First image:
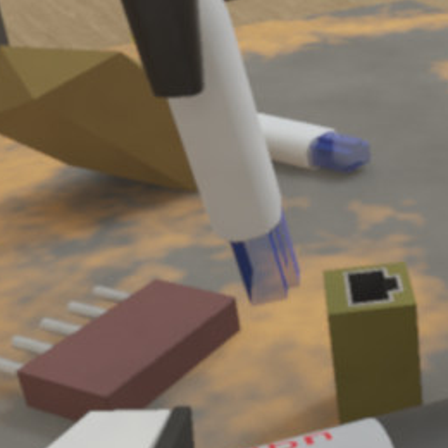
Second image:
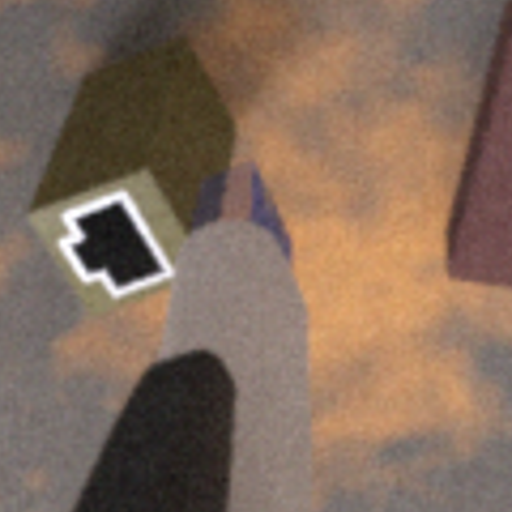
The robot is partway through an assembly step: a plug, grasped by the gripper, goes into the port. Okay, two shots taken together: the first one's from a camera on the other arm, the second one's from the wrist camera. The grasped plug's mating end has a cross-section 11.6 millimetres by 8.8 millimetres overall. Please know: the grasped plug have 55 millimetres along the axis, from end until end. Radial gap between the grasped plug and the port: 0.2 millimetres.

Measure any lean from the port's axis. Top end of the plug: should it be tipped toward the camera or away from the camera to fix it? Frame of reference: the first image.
away
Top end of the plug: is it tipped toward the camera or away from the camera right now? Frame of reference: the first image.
toward
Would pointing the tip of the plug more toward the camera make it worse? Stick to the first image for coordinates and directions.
No
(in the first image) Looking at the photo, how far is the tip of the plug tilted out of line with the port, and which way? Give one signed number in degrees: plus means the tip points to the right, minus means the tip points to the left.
7°
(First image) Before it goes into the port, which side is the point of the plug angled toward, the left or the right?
It's angled toward the right.
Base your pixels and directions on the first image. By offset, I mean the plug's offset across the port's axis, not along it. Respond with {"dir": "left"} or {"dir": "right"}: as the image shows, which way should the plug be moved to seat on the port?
{"dir": "right"}
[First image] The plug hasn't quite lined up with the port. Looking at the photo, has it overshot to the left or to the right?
It has overshot to the left.
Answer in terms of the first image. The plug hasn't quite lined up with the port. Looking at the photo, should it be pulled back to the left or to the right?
It should be pulled back to the right.
